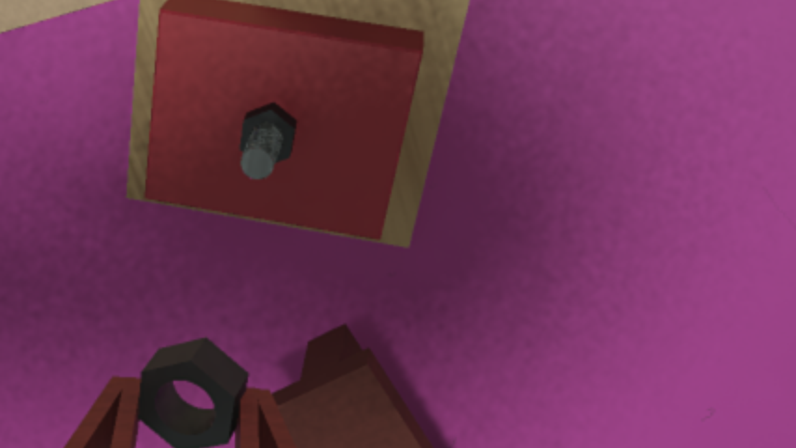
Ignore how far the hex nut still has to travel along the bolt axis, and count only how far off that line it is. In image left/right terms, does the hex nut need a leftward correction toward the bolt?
Yes
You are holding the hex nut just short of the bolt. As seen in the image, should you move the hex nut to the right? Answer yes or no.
No
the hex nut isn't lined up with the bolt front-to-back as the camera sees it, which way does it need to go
back, away from the camera
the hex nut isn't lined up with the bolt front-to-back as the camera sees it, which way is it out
forward, toward the camera
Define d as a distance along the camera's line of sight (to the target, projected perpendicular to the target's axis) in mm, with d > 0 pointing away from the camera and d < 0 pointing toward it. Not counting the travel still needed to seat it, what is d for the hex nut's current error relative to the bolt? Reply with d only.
-11.9
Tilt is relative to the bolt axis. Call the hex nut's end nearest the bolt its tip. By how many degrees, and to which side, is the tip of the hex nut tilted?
8° to the right
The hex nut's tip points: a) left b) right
b
